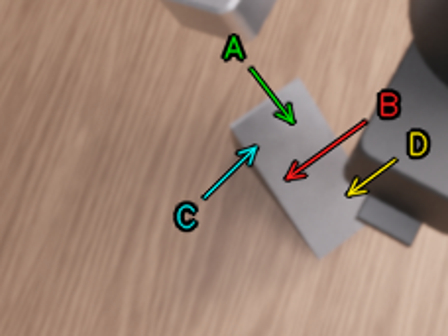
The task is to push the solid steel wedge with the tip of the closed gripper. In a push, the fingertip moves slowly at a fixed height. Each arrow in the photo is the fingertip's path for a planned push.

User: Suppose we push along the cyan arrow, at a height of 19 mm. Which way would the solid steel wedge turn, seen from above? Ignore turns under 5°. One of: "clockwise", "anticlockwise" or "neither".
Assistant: clockwise
